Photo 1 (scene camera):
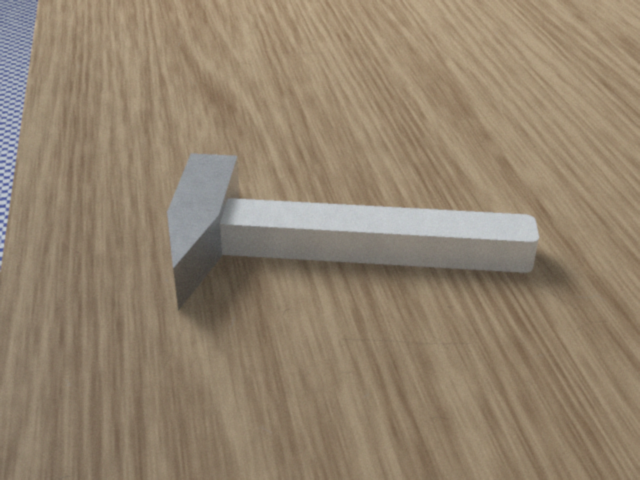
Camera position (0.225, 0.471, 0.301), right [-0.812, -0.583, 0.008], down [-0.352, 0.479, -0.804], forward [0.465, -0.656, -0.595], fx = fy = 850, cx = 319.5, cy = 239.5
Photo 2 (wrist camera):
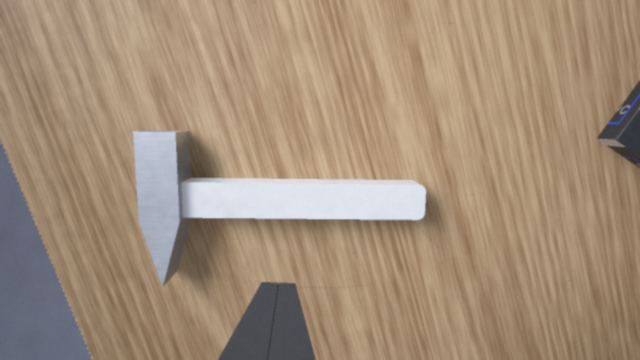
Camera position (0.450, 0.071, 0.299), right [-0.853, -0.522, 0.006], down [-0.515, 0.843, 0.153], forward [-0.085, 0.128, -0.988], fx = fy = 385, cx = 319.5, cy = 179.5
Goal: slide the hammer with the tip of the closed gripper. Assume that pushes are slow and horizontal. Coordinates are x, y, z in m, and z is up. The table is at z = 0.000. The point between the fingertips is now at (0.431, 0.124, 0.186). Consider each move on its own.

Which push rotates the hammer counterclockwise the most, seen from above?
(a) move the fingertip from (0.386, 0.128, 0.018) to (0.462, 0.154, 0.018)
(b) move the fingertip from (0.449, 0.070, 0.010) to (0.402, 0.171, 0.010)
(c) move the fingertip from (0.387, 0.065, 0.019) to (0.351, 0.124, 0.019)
(a)
